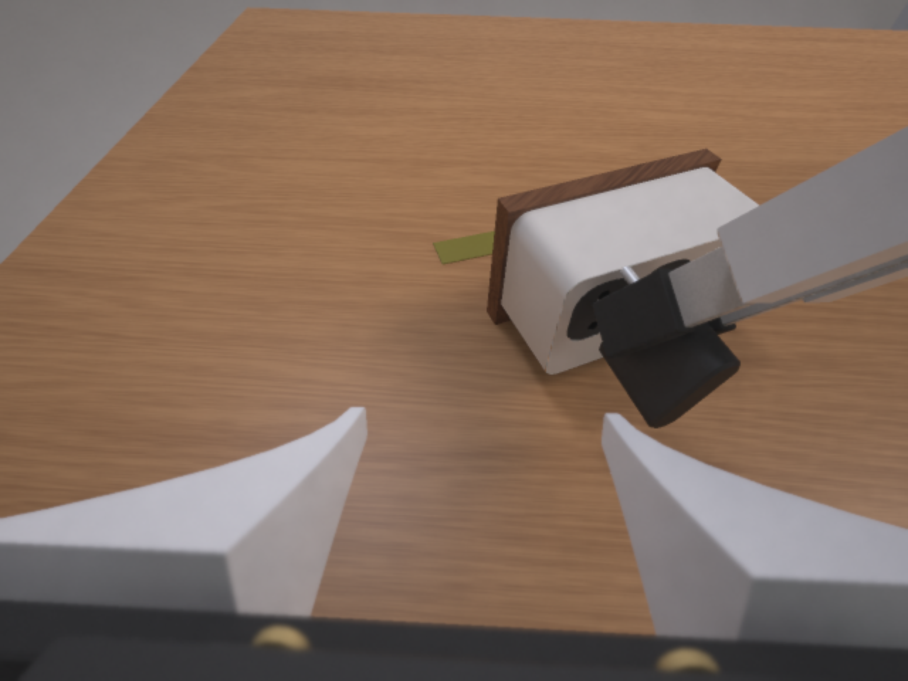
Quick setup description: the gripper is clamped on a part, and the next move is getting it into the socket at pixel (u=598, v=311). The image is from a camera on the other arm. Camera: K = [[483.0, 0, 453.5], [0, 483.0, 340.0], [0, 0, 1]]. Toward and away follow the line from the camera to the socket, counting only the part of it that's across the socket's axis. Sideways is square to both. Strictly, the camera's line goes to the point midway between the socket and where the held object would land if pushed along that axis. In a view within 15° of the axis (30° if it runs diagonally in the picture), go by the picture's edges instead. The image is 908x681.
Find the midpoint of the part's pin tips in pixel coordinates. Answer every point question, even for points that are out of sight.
(610, 286)
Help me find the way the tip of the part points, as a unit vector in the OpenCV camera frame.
[-0.35, -0.77, 0.54]
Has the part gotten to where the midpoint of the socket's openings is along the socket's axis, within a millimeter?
Yes
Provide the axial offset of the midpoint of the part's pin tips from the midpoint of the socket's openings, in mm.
1
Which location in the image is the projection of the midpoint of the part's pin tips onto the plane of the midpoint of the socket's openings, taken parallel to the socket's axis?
(609, 285)
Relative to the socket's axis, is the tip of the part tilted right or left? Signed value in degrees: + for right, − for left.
4
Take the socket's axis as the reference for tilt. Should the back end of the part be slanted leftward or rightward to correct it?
It should be slanted rightward.
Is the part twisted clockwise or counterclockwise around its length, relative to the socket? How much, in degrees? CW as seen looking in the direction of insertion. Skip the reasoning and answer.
20 degrees clockwise
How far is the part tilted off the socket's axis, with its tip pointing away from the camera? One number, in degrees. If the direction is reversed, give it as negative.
-1
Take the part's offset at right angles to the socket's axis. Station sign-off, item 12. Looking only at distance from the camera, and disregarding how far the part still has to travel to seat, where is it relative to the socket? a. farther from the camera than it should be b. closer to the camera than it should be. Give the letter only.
b
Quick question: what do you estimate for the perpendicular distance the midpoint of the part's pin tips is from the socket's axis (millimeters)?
16
